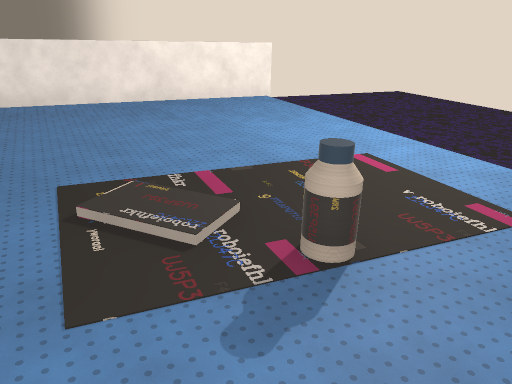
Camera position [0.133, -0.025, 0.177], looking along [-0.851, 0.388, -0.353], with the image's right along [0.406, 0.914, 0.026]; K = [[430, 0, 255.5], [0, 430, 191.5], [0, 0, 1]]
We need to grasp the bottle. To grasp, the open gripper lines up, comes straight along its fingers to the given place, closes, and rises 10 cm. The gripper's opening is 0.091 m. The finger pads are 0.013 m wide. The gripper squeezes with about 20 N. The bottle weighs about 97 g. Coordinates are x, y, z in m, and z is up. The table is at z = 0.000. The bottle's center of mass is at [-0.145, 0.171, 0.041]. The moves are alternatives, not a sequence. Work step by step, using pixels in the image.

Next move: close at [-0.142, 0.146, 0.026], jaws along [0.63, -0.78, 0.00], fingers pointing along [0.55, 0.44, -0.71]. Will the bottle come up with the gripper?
Open fingertips: [282, 250] and [323, 209]
Their height above the table: 0.026 m
Way in: clear.
The fingers overlap it by 0.020 m from their tips.
They meet a corner or a slope.
That's too steep for friction to hold.
Answer: No

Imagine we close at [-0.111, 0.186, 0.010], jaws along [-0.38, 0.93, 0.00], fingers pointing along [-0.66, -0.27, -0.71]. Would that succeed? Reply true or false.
Open fingertips: [334, 274] and [393, 236]
Their height above the table: 0.010 m
Way in: clear.
Between the pads: nothing. They close 0.013 m to the side of it.
Answer: false

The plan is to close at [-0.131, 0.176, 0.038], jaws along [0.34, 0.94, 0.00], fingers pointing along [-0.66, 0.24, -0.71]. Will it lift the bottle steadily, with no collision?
Open fingertips: [290, 214] and [399, 214]
Their height above the table: 0.038 m
Way in: clear.
The fingers overlap it by 0.024 m from their tips.
Width at the pads: 0.043 m
Once gripped, the pads press on it about 20° from head-on.
Weight: about 97 g
Center of mass: [331, 205]
The pads can hold that.
Answer: Yes.

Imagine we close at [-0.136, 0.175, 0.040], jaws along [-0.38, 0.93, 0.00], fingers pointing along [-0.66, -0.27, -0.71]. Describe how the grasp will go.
Open fingertips: [306, 226] and [369, 196]
Their height above the table: 0.040 m
Way in: clear.
The fingers overlap it by 0.026 m from their tips.
Width at the pads: 0.044 m
Once gripped, the pads press on it about 15° from head-on.
Weight: about 97 g
Center of mass: [331, 205]
The pads can hold that.
Answer: It's held firmly, and lifts cleanly.

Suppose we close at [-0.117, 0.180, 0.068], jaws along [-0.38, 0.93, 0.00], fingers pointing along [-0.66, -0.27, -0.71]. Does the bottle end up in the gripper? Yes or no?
Open fingertips: [329, 199] and [392, 172]
Their height above the table: 0.068 m
Way in: clear.
Between the pads: nothing. They close 0.004 m short of it.
Answer: No
